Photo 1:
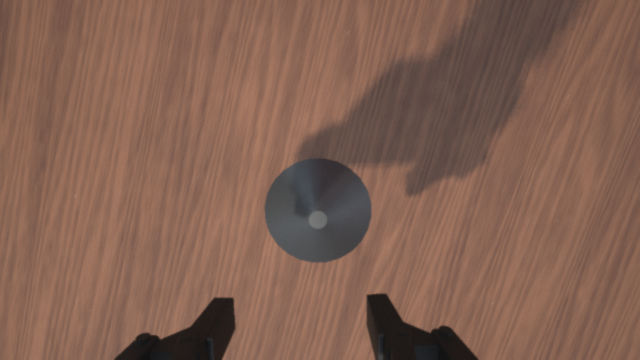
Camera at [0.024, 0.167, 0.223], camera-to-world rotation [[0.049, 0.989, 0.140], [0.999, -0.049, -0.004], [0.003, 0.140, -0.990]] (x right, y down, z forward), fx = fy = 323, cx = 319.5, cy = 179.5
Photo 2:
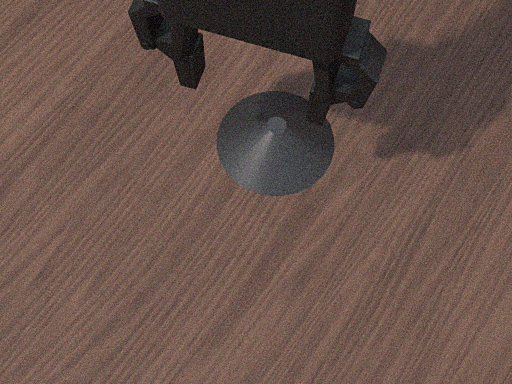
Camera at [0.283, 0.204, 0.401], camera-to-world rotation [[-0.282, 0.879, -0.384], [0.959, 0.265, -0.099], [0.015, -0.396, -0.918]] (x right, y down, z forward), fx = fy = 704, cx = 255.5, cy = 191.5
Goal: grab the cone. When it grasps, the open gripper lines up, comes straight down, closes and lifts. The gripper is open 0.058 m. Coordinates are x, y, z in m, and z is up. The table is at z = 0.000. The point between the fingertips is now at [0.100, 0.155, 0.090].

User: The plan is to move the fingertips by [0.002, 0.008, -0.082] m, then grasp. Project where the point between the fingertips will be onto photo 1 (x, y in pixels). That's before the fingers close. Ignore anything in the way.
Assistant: [319, 249]

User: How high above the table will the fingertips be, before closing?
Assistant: 0.008 m

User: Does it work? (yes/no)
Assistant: no
